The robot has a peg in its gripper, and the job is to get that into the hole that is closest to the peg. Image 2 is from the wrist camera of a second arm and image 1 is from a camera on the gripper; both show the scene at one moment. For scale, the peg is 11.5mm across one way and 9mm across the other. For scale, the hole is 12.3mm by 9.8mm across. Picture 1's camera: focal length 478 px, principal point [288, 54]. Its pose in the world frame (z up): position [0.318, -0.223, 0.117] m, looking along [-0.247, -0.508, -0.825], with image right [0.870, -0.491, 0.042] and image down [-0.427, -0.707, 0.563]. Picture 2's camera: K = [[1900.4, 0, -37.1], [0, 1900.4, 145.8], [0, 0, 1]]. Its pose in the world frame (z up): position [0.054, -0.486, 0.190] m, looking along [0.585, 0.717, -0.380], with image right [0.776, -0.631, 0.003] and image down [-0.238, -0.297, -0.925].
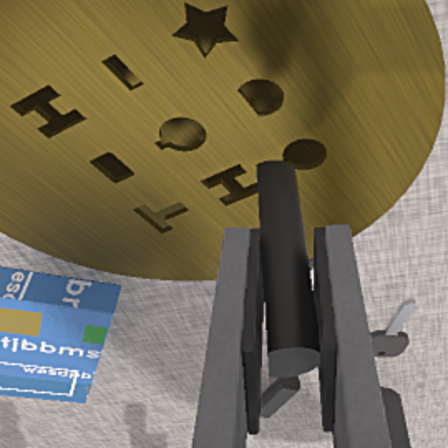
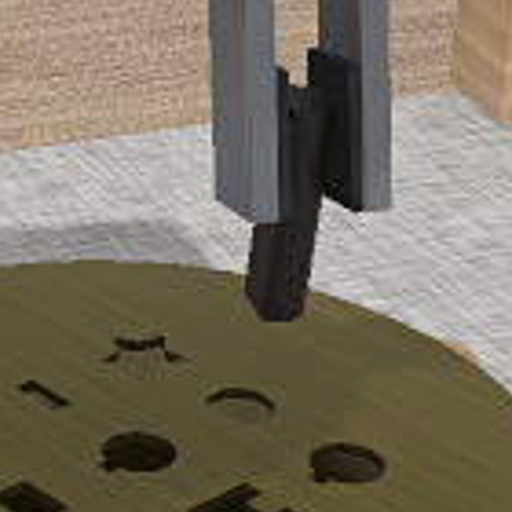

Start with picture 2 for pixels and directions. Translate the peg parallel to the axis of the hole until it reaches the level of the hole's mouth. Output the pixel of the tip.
[262, 418]
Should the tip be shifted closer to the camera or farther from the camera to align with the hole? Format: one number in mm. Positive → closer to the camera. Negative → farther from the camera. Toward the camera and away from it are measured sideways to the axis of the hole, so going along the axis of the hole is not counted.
-4
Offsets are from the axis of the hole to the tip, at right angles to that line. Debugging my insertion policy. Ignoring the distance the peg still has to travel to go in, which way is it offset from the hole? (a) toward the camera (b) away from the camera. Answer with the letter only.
a
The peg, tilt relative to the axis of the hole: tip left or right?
left
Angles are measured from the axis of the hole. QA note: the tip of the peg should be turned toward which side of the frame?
Right
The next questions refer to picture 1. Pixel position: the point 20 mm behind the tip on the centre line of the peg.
[278, 259]
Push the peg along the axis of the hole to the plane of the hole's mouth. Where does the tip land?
[270, 112]
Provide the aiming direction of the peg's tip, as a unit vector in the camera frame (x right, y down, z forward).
[-0.10, -0.60, 0.80]
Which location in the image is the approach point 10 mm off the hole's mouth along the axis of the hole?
[259, 124]
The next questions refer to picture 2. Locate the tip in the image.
[270, 305]
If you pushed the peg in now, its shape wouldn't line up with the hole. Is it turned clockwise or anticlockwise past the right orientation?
It's turned clockwise past it.
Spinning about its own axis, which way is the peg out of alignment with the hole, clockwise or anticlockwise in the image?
It's out clockwise.
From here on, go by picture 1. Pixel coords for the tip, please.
[271, 177]
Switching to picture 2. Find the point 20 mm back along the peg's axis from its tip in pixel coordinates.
[286, 199]
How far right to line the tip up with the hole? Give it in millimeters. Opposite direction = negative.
-4
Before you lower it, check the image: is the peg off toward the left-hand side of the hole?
No
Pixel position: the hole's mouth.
[239, 405]
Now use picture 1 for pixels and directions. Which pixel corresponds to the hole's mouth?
[260, 98]
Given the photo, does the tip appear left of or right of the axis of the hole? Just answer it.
right
